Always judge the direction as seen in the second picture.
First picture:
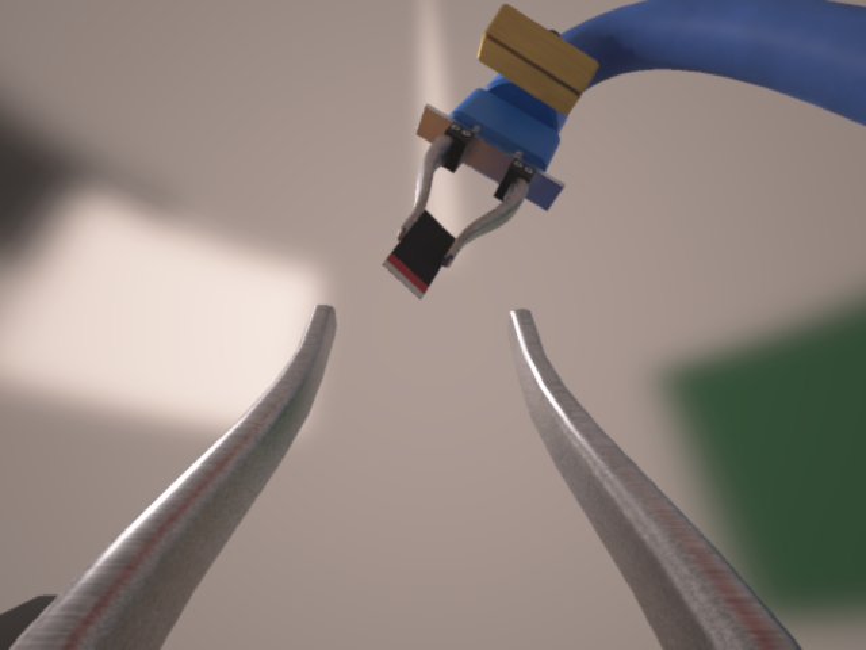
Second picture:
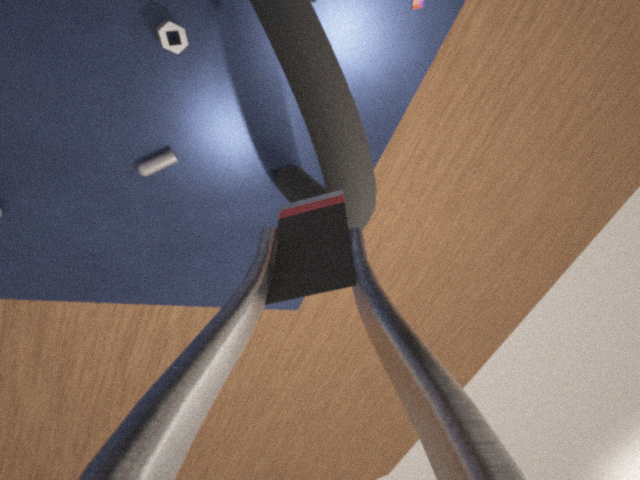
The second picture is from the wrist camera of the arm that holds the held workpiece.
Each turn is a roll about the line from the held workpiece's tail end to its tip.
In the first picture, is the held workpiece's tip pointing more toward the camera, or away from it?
toward

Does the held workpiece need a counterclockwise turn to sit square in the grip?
no

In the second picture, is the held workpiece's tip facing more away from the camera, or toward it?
away
